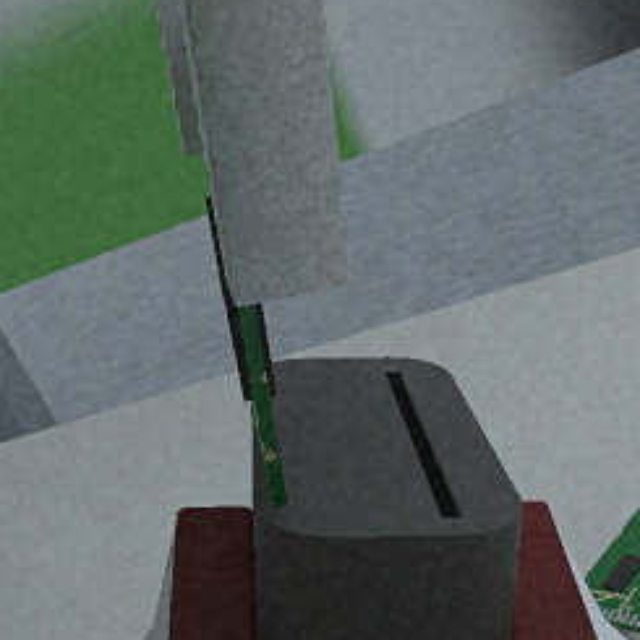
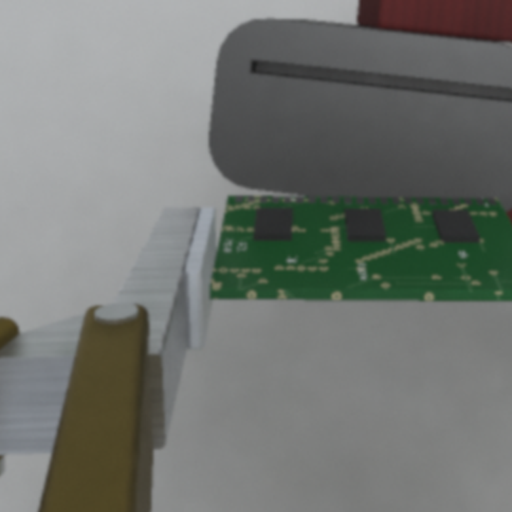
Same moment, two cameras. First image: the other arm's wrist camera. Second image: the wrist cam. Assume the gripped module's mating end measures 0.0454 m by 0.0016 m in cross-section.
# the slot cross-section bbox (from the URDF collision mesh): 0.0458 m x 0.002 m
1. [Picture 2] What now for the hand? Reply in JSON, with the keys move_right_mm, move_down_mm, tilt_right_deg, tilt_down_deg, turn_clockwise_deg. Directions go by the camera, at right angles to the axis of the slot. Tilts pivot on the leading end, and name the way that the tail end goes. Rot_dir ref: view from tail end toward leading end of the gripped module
{"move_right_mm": 3.3, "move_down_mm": -20.0, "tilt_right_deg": -6, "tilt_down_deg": -9, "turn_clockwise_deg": 5}
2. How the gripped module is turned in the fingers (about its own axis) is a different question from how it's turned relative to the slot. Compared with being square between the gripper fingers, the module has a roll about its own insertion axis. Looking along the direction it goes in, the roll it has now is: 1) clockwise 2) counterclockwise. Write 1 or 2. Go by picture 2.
1
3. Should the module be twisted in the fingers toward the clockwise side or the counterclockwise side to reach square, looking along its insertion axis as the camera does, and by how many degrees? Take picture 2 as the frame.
the counterclockwise side, 2 degrees
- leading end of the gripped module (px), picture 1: (258, 407)
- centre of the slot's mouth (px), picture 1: (417, 431)
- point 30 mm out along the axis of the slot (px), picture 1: (428, 197)
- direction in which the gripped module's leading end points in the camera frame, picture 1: [0.14, 0.87, 0.47]
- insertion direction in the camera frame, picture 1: [0.01, 0.93, 0.36]
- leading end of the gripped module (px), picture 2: (363, 201)
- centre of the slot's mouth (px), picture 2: (383, 81)
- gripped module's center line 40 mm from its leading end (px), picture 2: (378, 289)
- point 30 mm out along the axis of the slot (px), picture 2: (374, 91)
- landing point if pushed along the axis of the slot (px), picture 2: (364, 198)
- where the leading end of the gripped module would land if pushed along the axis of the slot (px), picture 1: (258, 430)
